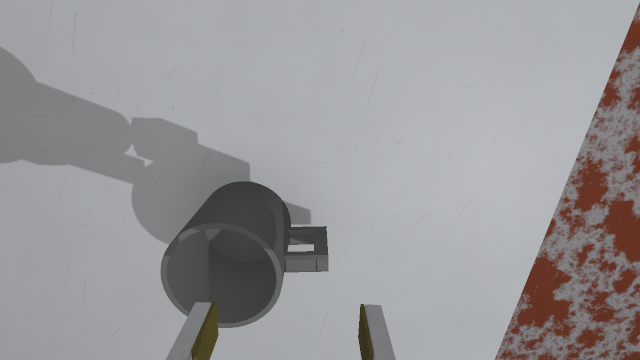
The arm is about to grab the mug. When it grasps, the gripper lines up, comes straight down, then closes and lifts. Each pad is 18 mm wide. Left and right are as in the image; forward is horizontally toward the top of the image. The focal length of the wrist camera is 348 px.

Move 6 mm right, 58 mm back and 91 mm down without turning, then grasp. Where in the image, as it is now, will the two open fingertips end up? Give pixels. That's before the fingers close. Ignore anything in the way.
(265, 299) and (350, 300)

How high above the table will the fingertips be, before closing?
33 mm

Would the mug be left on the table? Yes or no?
Yes

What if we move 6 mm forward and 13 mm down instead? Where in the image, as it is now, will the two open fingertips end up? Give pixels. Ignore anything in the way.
(223, 290) and (356, 292)
